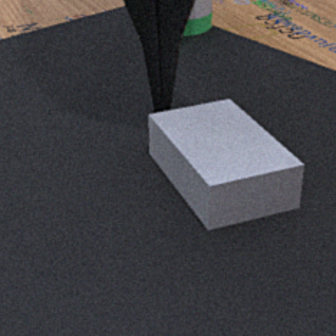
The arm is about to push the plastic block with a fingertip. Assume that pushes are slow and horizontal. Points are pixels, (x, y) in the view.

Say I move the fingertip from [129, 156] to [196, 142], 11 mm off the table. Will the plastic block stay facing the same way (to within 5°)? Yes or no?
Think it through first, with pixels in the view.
In the view, it goes mostly right.
The center of mass is at [219, 158]. Projected to the push's height, it's at [219, 163].
The push's line passes above the center of mass.
Pushing right, above the center of mass, turns it clockwise.
Answer: No
